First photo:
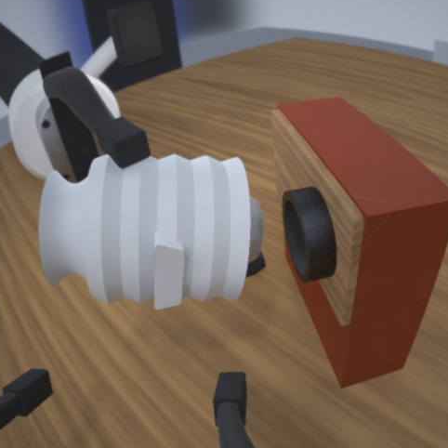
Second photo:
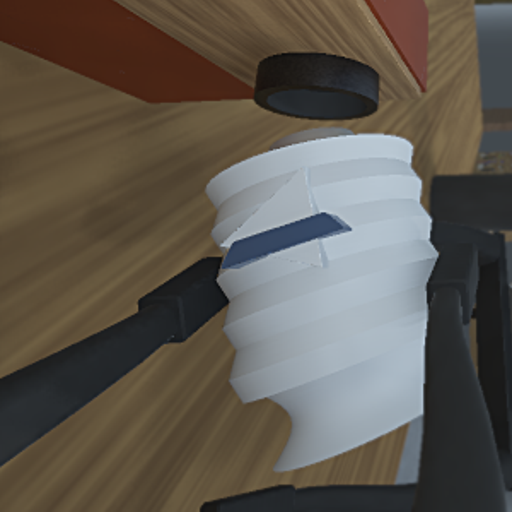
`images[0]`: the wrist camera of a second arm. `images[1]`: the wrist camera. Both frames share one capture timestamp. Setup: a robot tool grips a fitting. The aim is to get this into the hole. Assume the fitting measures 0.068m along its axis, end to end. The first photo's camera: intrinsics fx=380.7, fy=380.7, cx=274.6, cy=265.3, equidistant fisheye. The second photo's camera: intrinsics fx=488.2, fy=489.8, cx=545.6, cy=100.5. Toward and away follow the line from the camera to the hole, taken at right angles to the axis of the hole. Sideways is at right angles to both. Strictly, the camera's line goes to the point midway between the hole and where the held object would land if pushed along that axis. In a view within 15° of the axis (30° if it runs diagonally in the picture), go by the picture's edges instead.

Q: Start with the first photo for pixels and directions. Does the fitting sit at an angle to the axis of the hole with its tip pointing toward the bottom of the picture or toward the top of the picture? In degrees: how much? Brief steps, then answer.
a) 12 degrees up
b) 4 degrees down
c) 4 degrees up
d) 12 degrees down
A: Tip at (254, 229)
50 mm back along its center line: (107, 228)
If it were straight, that would be at (114, 260)
The difference has a component of 32.0 px toward the top of the picture
At about 2.98 px/mm, that's 32.0 / 2.98 = 10.7 mm
Its tail end leans asin(10.7 / 50) = 12° that way, so its tip points toward the bottom of the picture
Answer: d
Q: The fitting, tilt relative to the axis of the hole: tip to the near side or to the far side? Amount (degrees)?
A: 10 degrees to the far side
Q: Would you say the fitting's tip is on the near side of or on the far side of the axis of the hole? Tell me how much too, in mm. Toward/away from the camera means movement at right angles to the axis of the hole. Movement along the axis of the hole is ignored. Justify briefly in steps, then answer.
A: The first photo: tip at (254, 229), hole at (294, 237)
The second photo: tip at (312, 142), hole at (318, 104)
Let g be the gap along the axis, d the offset away from the first photo's camera, and s the offset downward in the first photo
s ≈ -5.4 mm
In the first photo it looks 13.0 mm out along the axis: 0.98 g + 0.21 d = 13.0
In the second photo it looks -0.5 mm across the axis (right is positive): -0.89 d - 0.45 s = -0.5
Solving: g = 12.6 mm, d = 3.3 mm
Answer: 3.3 mm to the far side
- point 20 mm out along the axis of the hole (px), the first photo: (237, 249)
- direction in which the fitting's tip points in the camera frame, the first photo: [0.95, -0.01, 0.33]
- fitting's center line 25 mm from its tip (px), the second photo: (331, 235)
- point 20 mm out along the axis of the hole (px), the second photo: (311, 174)
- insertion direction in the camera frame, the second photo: [-0.05, -0.95, 0.31]
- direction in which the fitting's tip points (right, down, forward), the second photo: [-0.32, -0.90, 0.30]
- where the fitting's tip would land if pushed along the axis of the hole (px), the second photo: (317, 97)
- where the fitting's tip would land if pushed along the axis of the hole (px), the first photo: (289, 222)
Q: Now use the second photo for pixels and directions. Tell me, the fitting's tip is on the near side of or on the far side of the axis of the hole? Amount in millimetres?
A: 6.3 mm to the near side
